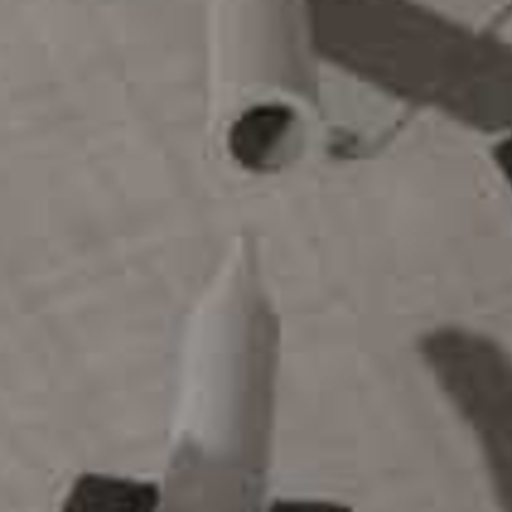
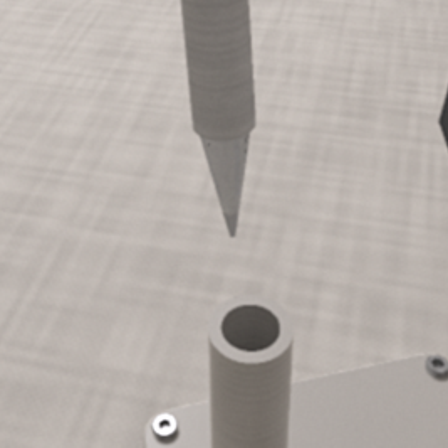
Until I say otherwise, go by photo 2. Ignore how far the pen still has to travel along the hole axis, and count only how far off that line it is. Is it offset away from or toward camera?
Away
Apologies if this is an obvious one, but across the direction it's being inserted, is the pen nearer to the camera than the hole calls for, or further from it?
further
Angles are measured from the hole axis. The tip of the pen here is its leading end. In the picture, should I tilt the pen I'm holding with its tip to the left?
Yes
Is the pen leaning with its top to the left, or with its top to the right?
Top to the left
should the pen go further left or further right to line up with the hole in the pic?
further right
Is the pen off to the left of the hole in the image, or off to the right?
It's off to the left.
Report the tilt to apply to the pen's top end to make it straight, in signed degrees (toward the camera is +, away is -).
+5°
